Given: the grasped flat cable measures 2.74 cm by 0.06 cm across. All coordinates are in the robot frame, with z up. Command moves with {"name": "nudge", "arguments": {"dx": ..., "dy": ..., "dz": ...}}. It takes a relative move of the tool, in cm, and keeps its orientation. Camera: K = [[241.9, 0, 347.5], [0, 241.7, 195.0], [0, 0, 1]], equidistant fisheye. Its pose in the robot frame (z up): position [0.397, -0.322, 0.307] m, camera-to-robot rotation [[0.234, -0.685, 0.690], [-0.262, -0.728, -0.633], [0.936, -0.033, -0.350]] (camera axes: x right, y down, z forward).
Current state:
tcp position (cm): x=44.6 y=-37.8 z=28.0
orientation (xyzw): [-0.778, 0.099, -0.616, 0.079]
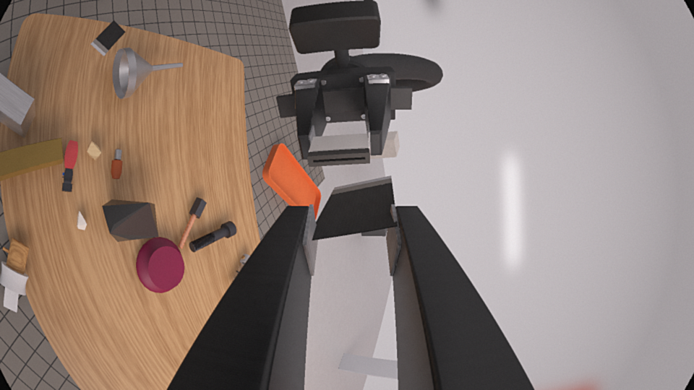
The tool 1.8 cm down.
{"name": "nudge", "arguments": {"dx": 0.0, "dy": 0.0, "dz": -1.8}}
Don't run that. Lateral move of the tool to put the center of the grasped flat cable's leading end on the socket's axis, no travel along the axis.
{"name": "nudge", "arguments": {"dx": -0.3, "dy": 0.2, "dz": -1.2}}
